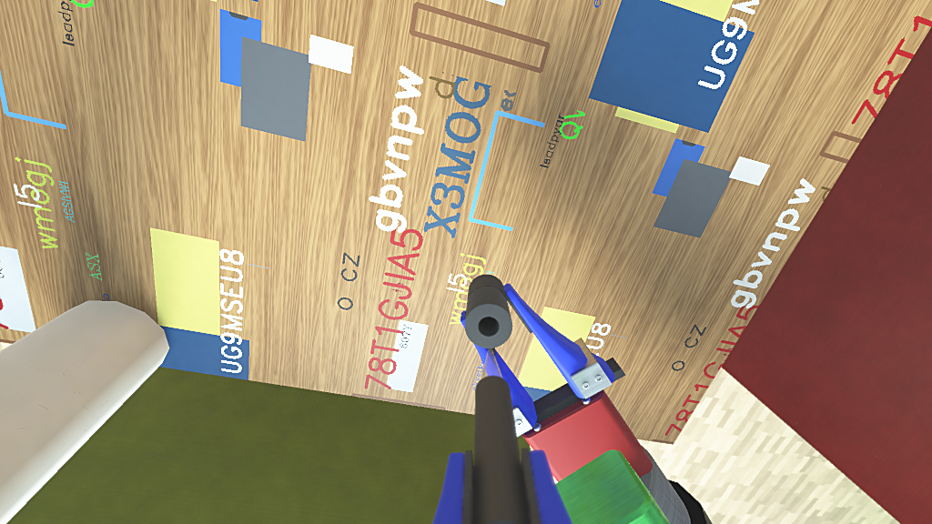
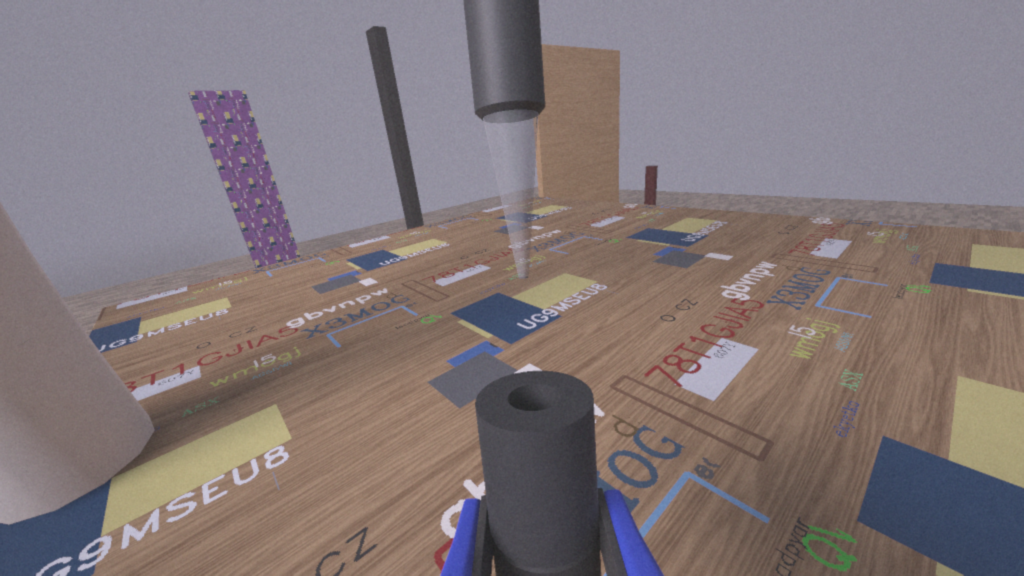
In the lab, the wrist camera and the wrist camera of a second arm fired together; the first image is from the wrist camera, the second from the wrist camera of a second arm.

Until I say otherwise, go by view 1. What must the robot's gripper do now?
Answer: It's lined up and straight, so push it straight in.
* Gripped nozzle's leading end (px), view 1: [490, 350]
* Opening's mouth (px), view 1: [488, 326]
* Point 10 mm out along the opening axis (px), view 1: [489, 335]
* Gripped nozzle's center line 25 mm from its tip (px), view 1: [492, 384]
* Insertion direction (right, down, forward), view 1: [0.04, -0.23, 0.97]
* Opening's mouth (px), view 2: [533, 396]
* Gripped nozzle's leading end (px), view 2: [523, 277]
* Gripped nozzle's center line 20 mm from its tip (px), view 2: [514, 166]
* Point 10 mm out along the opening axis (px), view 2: [529, 350]
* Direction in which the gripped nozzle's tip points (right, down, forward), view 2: [0.09, 0.97, 0.22]
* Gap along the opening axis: 24.8 mm
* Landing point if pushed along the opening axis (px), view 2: [533, 396]
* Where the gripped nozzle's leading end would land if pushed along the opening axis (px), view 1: [488, 326]
